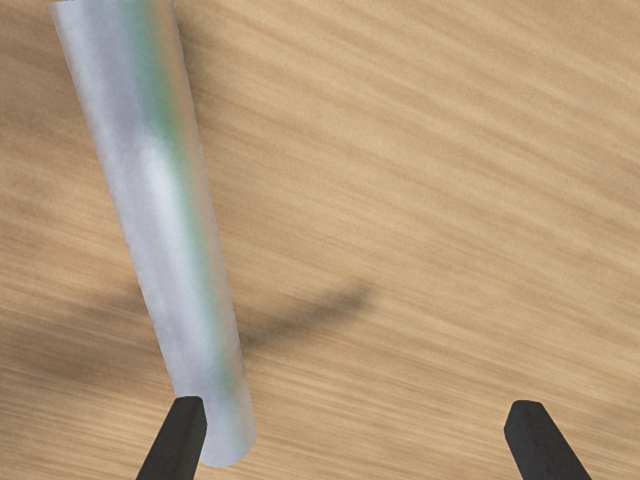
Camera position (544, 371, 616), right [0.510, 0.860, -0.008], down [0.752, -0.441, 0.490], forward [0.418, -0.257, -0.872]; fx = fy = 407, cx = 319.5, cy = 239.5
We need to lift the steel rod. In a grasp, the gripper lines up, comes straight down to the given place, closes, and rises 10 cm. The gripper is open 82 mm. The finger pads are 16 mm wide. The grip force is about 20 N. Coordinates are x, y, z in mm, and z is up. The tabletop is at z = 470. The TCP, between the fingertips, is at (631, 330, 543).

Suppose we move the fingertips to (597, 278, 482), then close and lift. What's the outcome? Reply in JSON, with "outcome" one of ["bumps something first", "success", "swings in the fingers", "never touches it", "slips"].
{"outcome": "success"}

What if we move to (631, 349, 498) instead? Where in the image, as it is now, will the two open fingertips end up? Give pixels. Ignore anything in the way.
(279, 285) and (509, 287)

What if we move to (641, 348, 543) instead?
(280, 412) and (584, 416)
